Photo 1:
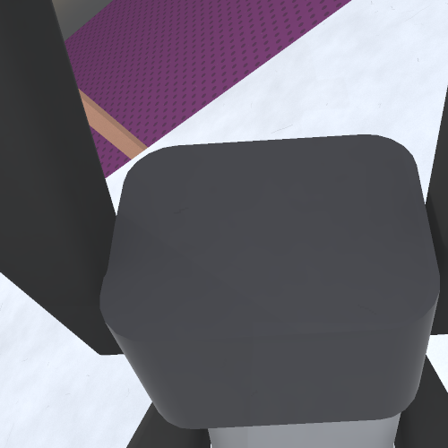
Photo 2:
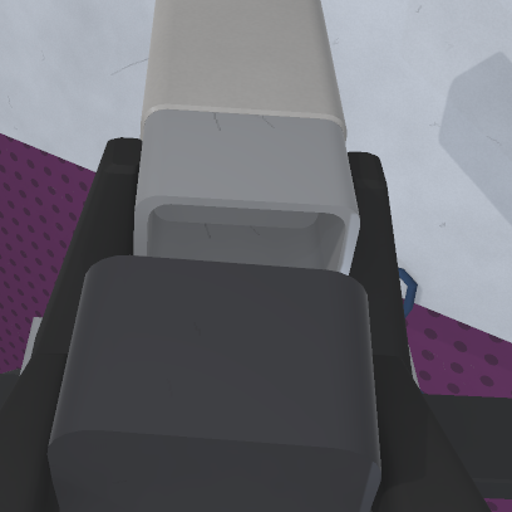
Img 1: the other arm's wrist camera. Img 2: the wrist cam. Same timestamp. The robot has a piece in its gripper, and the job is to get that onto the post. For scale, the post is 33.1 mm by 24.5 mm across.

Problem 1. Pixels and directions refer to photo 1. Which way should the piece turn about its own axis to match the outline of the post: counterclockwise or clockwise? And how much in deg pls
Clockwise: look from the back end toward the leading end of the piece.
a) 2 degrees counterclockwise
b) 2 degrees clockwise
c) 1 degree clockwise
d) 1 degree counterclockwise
b
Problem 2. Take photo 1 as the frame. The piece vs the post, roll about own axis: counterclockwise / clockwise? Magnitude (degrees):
2 degrees counterclockwise
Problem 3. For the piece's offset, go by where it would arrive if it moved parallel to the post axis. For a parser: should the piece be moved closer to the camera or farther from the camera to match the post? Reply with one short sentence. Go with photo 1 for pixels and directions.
It should be moved farther from the camera.
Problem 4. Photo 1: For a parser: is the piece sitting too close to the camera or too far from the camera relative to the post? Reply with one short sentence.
It is too close to the camera.
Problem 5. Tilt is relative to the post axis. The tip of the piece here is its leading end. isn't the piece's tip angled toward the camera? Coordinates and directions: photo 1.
no
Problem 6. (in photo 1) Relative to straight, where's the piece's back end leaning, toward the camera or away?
It's leaning toward the camera.
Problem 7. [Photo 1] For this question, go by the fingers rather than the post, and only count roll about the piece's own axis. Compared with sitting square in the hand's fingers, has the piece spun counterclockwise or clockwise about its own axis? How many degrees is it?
2 degrees clockwise
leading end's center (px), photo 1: (284, 328)
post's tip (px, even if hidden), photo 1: (302, 345)
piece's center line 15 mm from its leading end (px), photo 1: (276, 274)
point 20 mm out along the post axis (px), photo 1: (302, 269)
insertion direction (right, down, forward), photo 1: [0.00, 0.72, 0.70]
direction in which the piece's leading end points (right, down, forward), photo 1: [0.05, 0.64, 0.77]
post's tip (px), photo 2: (242, 262)
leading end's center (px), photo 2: (222, 329)
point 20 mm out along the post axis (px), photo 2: (245, 366)
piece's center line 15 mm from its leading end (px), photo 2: (216, 421)
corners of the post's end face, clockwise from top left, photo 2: (134, 194), (364, 207), (337, 322), (132, 312)
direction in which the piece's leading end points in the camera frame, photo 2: [0.06, -0.70, 0.71]
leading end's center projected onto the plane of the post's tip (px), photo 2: (222, 278)
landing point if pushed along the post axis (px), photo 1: (286, 364)
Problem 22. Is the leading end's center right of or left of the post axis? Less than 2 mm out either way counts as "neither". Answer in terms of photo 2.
left
